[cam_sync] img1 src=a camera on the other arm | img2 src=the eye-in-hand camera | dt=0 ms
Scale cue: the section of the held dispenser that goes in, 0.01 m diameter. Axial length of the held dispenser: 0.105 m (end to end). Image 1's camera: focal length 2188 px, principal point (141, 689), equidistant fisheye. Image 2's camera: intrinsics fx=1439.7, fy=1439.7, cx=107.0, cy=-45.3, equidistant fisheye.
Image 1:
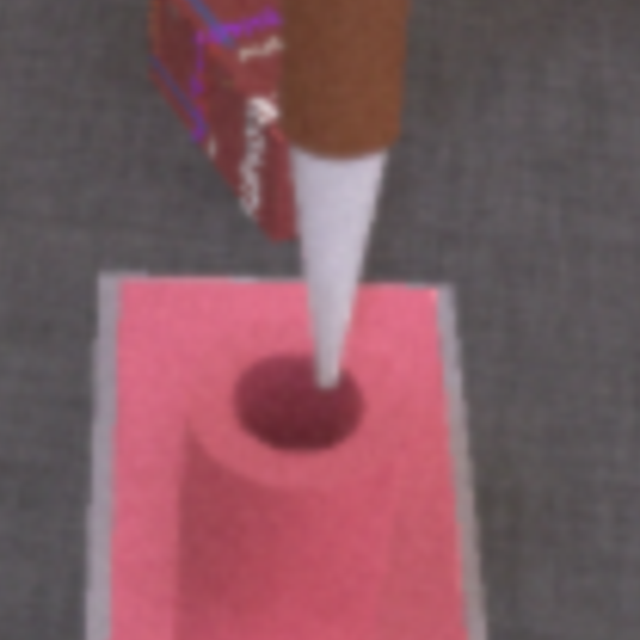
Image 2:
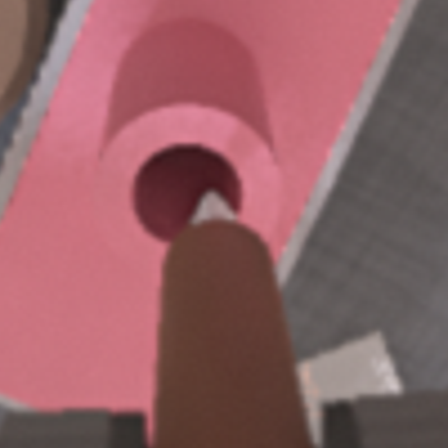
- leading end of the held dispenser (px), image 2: (212, 200)
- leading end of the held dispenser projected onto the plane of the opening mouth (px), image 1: (324, 393)
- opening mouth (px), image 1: (298, 402)
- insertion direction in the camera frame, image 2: [0.06, -0.18, 0.98]
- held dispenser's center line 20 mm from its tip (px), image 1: (333, 235)
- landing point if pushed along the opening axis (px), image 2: (211, 194)
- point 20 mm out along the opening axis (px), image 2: (186, 253)
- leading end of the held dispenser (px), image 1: (326, 380)
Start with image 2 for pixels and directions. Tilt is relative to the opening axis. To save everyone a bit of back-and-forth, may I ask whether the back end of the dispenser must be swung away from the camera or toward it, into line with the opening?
Away
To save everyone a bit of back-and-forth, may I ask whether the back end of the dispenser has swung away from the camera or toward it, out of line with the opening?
Toward
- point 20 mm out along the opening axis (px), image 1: (313, 273)
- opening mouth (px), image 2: (187, 195)
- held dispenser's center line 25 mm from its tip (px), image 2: (216, 251)
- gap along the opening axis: 2 mm
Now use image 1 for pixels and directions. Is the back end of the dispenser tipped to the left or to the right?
left
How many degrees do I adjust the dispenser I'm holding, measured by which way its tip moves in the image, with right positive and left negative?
-3°
